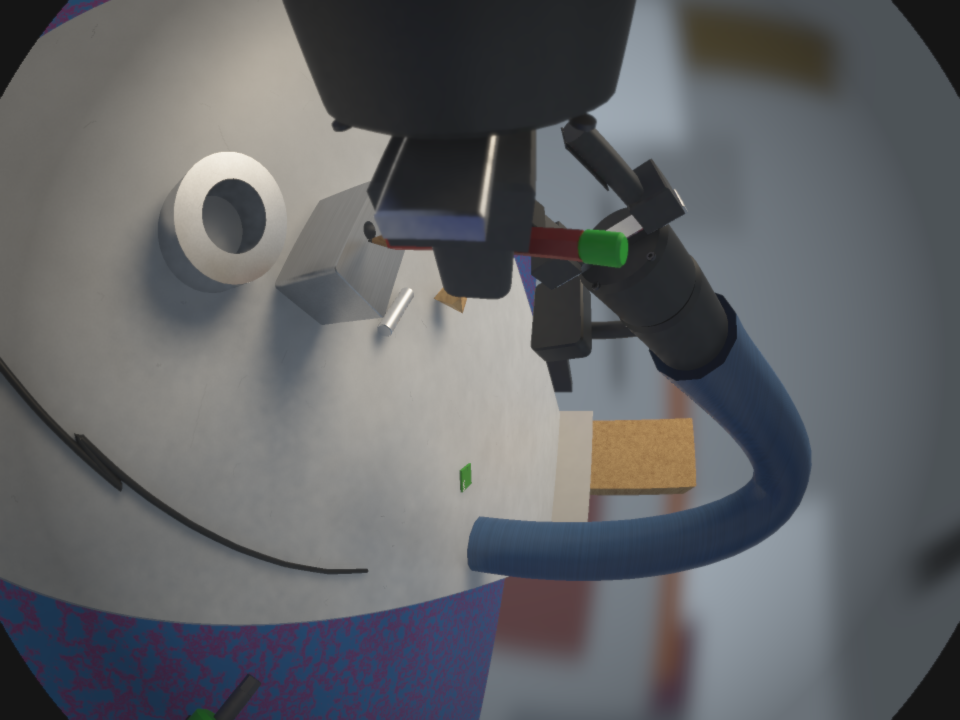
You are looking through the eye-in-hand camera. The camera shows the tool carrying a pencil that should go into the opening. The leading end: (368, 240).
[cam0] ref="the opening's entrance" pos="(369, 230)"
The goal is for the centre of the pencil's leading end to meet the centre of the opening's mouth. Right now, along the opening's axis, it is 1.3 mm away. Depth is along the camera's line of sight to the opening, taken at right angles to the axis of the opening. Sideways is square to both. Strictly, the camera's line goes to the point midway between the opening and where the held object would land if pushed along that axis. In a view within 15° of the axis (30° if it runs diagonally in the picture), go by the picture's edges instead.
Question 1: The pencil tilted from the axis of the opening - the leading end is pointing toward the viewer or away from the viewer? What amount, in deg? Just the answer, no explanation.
23 degrees away
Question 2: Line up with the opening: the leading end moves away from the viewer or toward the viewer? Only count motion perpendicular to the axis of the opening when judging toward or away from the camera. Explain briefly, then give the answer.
Leading end at (368, 240), opening at (369, 230)
Gap along the axis ≈ 1.3 mm
Pushed straight in, it lands at (366, 241)
Its miss has a component of 5.6 px toward the viewer
Scale that way ≈ 1.16 px/mm
Offset = 5.6 / 1.16 = 4.8 mm
Final answer: Away
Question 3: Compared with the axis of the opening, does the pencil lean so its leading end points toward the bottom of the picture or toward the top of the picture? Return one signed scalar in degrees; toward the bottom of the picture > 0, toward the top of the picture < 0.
-6
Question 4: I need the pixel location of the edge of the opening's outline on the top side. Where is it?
(367, 221)
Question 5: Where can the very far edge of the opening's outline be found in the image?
(375, 229)
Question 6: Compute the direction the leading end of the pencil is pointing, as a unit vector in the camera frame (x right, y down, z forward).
[-0.77, -0.24, 0.59]
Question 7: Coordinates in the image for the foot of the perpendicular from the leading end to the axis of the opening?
(371, 230)
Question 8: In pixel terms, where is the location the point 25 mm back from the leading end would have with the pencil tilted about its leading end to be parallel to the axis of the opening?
(411, 230)
